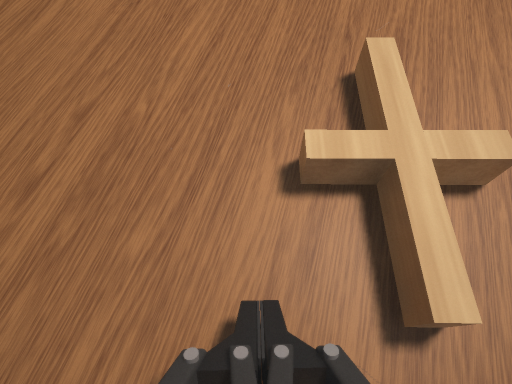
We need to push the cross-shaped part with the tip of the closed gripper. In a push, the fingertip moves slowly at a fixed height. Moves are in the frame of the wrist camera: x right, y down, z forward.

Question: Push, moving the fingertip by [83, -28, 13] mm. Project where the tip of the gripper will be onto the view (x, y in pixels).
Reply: [445, 245]

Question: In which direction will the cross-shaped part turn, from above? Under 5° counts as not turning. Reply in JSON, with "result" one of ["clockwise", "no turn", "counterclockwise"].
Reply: {"result": "counterclockwise"}
